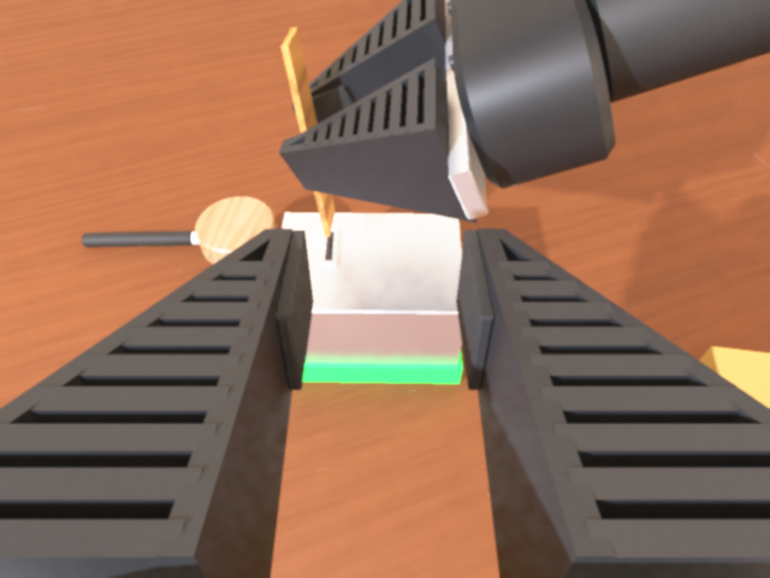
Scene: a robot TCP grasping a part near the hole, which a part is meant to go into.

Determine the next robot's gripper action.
Tilt the part's rear end 4.7 deg to the right and 9.8 deg toward the viewer, pivoting on its tip. Turn it 2.2 deg anticlockwise, as seen from its rear end. Move the part 1.2 mm to the left. Then guide it straight in.
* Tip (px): [330, 224]
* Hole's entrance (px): [329, 244]
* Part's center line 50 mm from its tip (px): [306, 113]
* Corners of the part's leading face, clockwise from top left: [330, 212], [335, 212], [330, 236], [324, 237]
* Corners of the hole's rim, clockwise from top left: [327, 229], [334, 229], [331, 259], [324, 259]
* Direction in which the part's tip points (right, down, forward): [0.11, 0.73, 0.68]
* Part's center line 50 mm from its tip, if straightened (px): [318, 124]
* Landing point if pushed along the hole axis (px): [332, 243]
